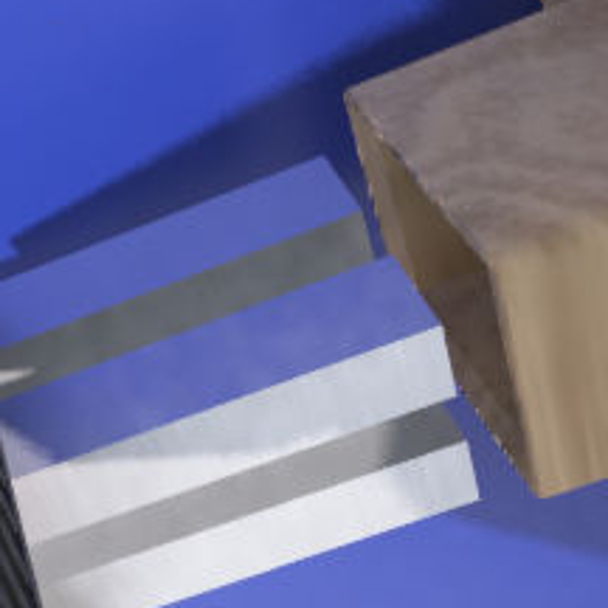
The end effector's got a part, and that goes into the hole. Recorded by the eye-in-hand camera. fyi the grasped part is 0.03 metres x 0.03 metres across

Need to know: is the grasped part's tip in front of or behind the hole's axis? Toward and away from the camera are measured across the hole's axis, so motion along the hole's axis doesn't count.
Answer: in front

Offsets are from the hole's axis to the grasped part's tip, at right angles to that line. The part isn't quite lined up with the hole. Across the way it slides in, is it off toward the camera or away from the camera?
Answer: toward

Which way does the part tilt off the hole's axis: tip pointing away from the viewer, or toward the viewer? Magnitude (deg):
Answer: 0°

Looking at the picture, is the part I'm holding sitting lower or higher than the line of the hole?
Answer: lower

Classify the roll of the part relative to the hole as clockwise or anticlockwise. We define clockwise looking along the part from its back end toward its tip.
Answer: clockwise

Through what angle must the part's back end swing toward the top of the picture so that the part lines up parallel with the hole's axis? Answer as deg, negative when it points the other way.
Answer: 0

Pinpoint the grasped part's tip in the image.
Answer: [399, 321]

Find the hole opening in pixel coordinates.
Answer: [435, 285]

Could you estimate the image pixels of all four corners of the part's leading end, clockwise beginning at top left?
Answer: [323, 155], [441, 325], [479, 499], [368, 319]

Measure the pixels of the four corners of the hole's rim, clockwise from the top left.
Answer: [356, 118], [480, 268], [522, 466], [403, 297]

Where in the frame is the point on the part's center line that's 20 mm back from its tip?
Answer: [235, 381]

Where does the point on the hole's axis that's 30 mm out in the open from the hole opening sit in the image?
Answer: [195, 373]

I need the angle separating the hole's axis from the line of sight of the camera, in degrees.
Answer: 78°

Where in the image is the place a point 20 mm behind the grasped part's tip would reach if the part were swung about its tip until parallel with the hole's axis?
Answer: [235, 381]

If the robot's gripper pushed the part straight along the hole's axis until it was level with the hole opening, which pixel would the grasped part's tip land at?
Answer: [449, 303]
